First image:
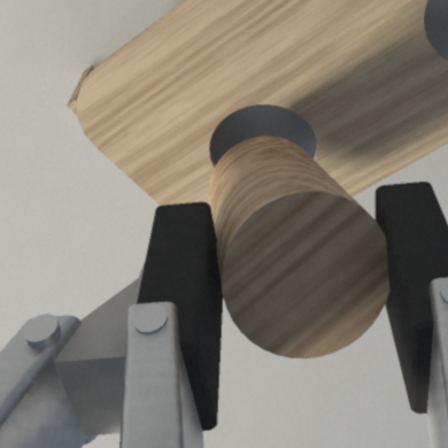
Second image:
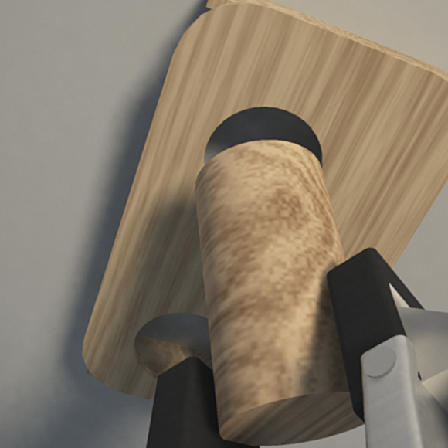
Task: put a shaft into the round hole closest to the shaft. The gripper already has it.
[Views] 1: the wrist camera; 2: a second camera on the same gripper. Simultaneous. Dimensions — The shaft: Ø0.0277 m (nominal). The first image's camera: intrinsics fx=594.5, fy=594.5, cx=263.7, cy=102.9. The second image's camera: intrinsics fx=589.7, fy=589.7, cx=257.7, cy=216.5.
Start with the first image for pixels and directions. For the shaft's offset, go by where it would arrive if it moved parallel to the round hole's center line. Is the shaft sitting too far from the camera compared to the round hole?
Yes
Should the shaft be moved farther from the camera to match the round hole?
No
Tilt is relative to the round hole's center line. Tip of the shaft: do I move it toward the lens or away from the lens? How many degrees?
Toward the lens, 24°
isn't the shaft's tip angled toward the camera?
no
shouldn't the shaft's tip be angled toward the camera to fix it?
yes
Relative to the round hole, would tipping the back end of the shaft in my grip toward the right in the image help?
No
